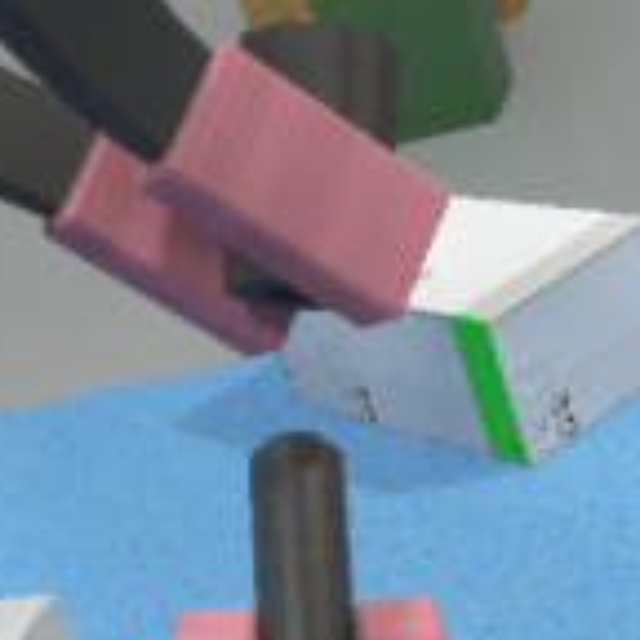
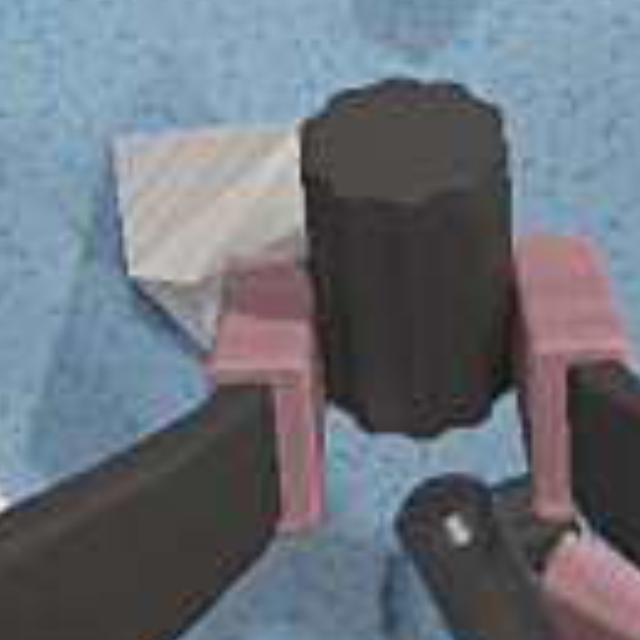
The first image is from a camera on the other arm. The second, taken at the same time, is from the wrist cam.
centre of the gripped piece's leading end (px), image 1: (305, 295)
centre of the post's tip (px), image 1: (295, 443)
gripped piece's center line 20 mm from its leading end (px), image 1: (316, 60)
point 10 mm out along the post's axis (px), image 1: (288, 335)
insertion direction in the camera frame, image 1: [0.05, 0.94, -0.34]
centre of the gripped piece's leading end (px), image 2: (419, 371)
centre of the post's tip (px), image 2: (436, 499)
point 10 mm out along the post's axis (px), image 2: (388, 406)
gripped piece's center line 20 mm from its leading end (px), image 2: (403, 149)
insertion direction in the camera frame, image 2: [0.35, 0.75, 0.56]
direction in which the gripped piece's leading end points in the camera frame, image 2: [0.05, 0.78, 0.62]
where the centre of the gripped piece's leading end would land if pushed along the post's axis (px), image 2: (476, 487)
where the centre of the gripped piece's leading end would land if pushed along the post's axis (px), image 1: (313, 428)
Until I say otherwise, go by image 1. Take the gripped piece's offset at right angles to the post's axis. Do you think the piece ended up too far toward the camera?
Yes
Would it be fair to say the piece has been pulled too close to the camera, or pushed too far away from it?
pulled
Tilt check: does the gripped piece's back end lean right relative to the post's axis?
yes
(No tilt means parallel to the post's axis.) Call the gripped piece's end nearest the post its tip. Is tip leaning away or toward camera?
away
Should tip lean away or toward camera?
toward
